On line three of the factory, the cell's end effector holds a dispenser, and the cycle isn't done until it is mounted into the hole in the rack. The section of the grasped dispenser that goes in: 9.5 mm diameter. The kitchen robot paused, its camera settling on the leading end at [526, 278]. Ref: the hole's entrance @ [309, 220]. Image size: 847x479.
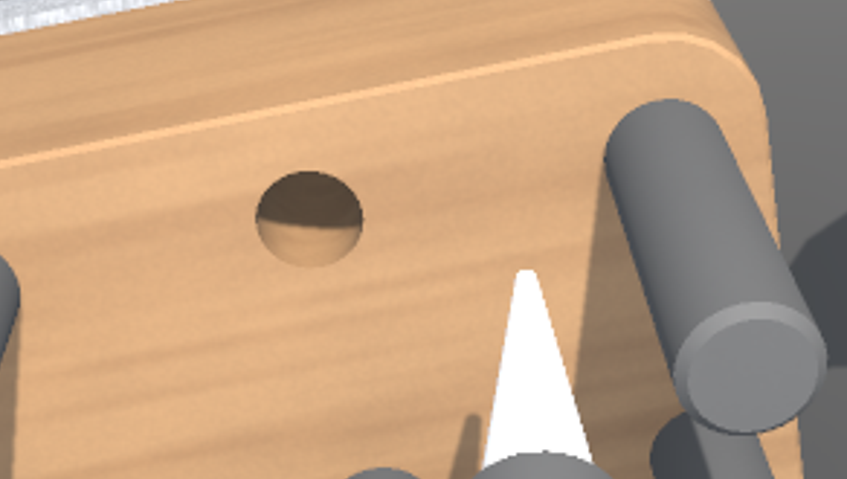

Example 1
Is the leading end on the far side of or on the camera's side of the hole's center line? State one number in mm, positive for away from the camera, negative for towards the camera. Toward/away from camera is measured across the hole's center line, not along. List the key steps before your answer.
Leading end at [526, 278], hole at [309, 220]
Gap along the axis ≈ 26.3 mm
Pushed straight in, it lands at [502, 161]
Its miss has a component of 44.9 px towards the camera
Scale that way ≈ 8.81 px/mm
Offset = 44.9 / 8.81 = 5.1 mm
=> -5.1
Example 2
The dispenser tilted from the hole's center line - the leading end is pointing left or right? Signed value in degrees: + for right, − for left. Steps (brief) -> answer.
Leading end at [526, 278]
30 mm back along its center line: [537, 462]
If it were straight, that would be at [562, 463]
The difference has a component of 25.6 px left
At about 13.3 px/mm, that's 25.6 / 13.3 = 1.9 mm
Its back end leans asin(1.9 / 30) = 4° that way, so its leading end points right
=> 4
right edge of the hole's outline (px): [363, 216]
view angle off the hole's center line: 26°
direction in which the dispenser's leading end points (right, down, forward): [0.00, -0.49, 0.87]
